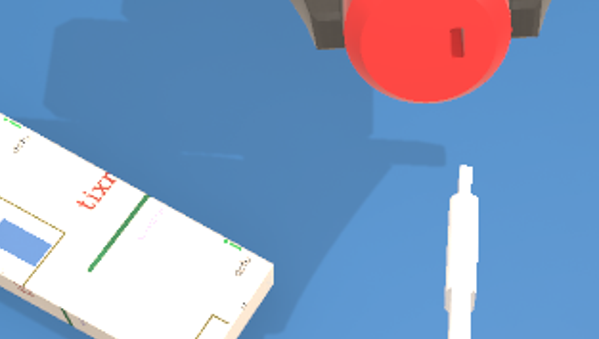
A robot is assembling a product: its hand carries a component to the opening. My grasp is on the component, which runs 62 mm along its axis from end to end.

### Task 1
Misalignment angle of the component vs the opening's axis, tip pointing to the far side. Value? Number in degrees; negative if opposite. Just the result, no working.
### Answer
-6
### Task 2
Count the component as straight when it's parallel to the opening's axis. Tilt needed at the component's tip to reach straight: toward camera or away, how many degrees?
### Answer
Away, 6°
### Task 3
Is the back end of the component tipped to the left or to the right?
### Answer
left
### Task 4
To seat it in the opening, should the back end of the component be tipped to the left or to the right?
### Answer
right
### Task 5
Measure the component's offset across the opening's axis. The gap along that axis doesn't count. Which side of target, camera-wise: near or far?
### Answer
Far.
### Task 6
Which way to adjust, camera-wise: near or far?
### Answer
Near.
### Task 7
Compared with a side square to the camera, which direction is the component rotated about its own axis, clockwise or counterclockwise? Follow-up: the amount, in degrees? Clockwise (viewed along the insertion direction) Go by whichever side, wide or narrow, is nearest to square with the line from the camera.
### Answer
clockwise, 3°
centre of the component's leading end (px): (464, 176)
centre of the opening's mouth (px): (457, 43)
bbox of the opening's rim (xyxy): [450, 27, 464, 58]
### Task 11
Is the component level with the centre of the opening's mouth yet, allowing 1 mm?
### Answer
no
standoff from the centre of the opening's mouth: 20 mm
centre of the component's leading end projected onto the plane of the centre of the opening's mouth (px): (456, 80)
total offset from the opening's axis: 7 mm
